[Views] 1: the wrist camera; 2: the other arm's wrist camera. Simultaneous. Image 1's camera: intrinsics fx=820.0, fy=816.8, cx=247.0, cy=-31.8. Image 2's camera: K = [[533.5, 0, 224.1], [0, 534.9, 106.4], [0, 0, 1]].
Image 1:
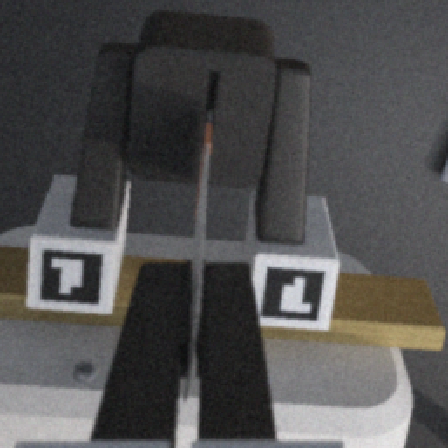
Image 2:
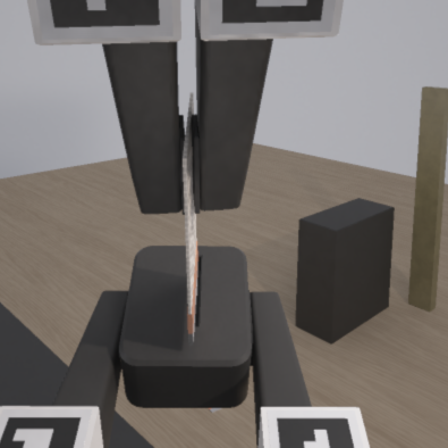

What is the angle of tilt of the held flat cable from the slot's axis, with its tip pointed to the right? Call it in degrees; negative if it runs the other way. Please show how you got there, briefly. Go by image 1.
Tip at (204, 149)
30 mm back along its center line: (197, 266)
If it were straight, that would be at (198, 264)
The difference has a component of 1.4 px to the left
At about 6.31 px/mm, that's 1.4 / 6.31 = 0.2 mm
Its back end leans asin(0.2 / 30) = 0° that way
So: 0

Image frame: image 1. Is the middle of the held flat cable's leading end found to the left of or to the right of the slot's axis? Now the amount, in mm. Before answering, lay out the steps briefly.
Tip at (204, 149), slot at (209, 114)
Gap along the axis ≈ 2.6 mm
Pushed straight in, it lands at (205, 142)
Its miss has a component of 2.9 px to the left
Scale that way ≈ 5.18 px/mm
Offset = 2.9 / 5.18 = 0.6 mm
So: 0.6 mm left

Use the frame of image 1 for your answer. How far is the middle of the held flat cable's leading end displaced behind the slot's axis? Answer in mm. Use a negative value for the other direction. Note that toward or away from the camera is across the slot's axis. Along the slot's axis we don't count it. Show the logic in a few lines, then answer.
Image 1: tip at (204, 149), slot at (209, 114)
Image 2: tip at (193, 306), slot at (195, 288)
Let g be the gap along the axis, d the offset away from image 1's camera, and s the offset to the right in image 1
s ≈ -0.6 mm
In image 1 it looks 6.8 mm out along the axis: 0.56 g + 0.83 d = 6.8
In image 2 it looks -3.5 mm out along the axis: 0.62 g - 0.78 d + 0.01 s = -3.5
Solving: g = 2.5 mm, d = 6.5 mm
So: 6.5

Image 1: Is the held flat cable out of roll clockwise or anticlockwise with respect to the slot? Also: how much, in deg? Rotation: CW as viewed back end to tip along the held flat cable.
1° clockwise

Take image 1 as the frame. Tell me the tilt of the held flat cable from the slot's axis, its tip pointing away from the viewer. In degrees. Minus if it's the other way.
-1

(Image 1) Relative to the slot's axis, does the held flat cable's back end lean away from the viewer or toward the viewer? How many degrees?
1° away

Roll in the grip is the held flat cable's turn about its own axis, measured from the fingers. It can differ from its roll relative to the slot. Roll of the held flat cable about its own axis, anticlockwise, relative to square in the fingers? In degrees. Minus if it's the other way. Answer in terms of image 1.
-7
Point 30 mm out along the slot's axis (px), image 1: (204, 221)
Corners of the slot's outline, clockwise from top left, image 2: (193, 255), (201, 255), (198, 325), (190, 325)
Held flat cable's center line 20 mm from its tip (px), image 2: (191, 239)
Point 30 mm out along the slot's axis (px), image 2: (194, 185)
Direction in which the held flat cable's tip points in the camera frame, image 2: [-0.01, 0.83, 0.56]
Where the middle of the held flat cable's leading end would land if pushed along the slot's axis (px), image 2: (193, 313)
